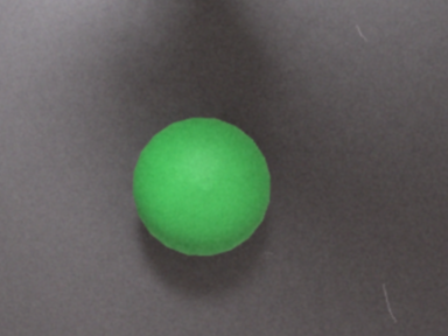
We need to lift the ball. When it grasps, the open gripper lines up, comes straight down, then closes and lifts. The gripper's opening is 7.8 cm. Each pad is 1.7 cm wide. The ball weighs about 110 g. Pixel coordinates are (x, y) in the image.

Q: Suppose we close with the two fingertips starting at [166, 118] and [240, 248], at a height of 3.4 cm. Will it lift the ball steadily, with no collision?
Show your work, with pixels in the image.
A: Way in: clear.
The fingers overlap it by 3.8 cm from their tips.
Width at the pads: 7.1 cm
Once gripped, the pads press on it head-on.
Weight: about 110 g
Center of mass: [201, 186], 0.2 cm horizontally from the middle of where it's gripped
The pads can hold that.
Answer: Yes.
